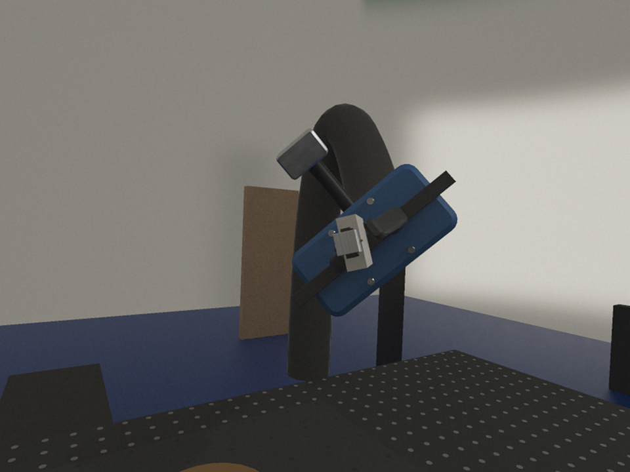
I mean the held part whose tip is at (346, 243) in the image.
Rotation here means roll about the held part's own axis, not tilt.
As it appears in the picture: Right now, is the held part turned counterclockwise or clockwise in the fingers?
clockwise

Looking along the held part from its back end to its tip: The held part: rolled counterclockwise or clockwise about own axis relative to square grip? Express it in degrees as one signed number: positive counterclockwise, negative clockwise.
27
